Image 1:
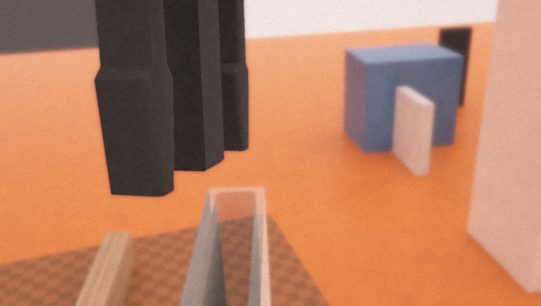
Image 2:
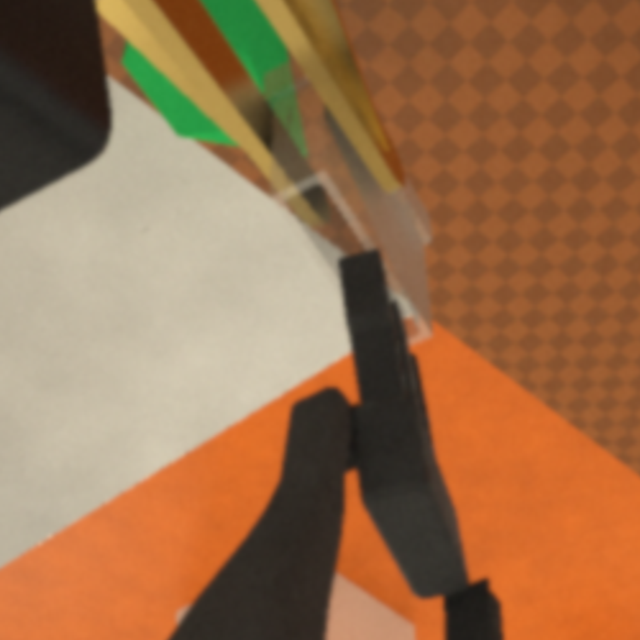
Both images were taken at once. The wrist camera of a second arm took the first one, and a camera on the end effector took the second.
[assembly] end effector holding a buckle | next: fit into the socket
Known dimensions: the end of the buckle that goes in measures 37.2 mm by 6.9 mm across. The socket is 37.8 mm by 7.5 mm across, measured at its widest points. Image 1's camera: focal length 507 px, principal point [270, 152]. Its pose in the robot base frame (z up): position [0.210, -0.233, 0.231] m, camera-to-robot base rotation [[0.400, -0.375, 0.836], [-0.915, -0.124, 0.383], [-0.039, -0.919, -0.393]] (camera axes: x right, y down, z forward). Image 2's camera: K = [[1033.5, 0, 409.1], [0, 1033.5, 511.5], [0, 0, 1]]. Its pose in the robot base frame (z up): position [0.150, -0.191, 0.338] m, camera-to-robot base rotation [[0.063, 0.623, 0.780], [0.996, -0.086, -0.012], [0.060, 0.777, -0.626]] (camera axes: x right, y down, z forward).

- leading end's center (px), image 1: [193, 166]
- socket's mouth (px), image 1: [227, 248]
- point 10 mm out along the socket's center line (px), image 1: [222, 191]
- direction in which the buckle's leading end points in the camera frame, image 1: [0.03, 0.98, 0.18]
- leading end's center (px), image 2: [381, 315]
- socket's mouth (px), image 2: [356, 271]
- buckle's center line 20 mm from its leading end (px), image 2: [398, 413]
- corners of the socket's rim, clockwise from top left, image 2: [282, 200], [320, 181], [421, 333], [387, 348]
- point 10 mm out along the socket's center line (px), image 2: [358, 307]
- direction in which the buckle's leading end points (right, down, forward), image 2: [-0.15, -0.88, 0.45]
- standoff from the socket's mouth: 14 mm
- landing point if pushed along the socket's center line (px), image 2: [378, 264]
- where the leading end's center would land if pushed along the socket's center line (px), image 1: [202, 247]
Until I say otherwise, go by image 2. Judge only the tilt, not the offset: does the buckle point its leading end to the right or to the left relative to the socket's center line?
left
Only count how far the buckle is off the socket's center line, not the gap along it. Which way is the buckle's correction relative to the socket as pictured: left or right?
Left
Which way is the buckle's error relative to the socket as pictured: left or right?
Right
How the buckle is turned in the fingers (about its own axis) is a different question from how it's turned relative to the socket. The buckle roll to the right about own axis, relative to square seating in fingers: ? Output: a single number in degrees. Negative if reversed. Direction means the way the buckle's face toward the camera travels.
+17.3
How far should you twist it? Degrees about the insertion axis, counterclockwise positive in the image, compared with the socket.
+14.2
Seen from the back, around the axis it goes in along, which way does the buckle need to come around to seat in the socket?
Counterclockwise
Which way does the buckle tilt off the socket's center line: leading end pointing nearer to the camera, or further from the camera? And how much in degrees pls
12.5 deg nearer
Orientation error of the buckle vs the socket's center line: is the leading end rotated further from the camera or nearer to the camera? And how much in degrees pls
12.5 deg nearer
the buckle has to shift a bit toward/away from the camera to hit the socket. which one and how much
away, 1 mm
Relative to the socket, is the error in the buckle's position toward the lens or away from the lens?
Toward the lens
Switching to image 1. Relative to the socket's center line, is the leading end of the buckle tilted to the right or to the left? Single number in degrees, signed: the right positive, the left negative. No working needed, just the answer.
-2.9
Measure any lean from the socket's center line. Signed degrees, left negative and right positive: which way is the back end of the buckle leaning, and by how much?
+2.9°
